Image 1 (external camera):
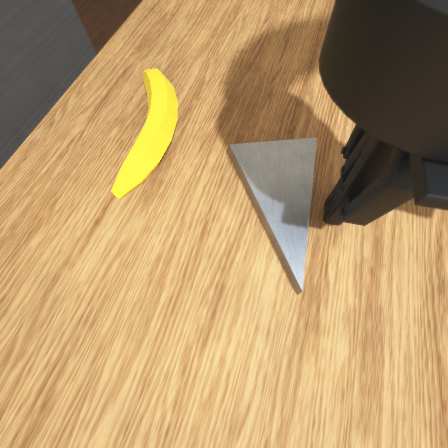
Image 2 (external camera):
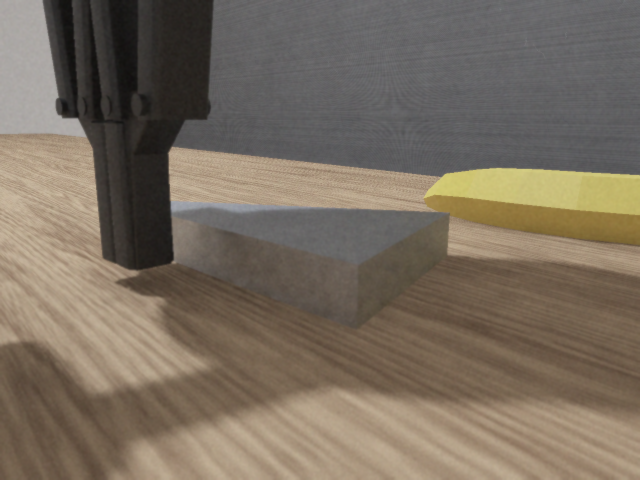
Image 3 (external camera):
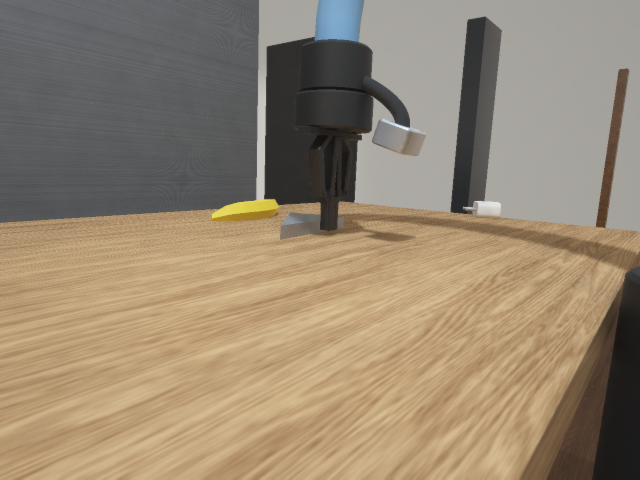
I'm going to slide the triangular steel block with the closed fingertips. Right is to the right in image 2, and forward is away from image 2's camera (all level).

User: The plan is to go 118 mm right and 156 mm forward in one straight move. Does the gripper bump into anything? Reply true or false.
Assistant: true
